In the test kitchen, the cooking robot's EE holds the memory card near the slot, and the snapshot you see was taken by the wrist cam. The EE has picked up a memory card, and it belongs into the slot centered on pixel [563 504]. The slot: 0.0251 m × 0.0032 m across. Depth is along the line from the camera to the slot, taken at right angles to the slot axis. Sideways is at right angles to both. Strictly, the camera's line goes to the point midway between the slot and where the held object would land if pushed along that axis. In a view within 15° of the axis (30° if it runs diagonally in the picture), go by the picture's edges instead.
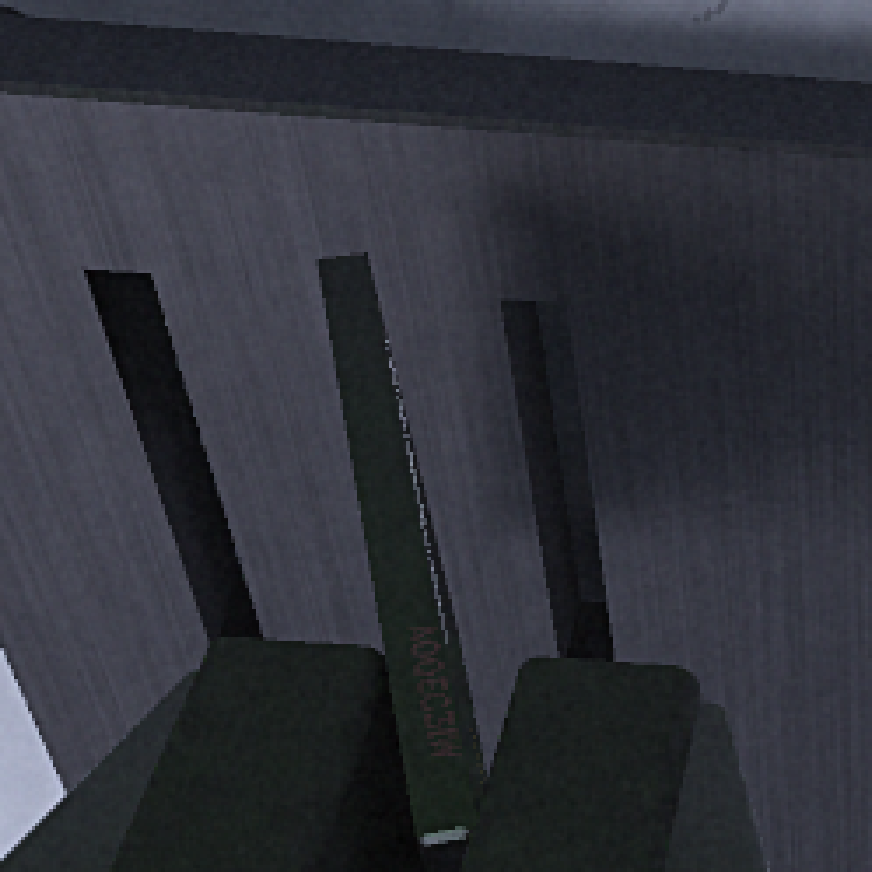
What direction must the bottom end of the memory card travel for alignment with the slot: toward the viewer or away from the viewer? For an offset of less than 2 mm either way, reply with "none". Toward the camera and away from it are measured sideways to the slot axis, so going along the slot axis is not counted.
Away
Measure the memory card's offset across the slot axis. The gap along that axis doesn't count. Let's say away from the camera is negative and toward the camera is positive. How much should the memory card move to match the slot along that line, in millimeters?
-5 mm
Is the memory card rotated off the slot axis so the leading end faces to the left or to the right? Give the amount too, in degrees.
20° left
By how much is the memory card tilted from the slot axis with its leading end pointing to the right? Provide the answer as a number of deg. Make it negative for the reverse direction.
-20
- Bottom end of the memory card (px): [393, 458]
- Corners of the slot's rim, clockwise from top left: [499, 298], [566, 303], [617, 677], [561, 673]
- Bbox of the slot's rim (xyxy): [499, 298, 617, 677]
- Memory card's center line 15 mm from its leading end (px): [437, 693]
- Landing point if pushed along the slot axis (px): [428, 368]
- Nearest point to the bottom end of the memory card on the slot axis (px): [536, 595]
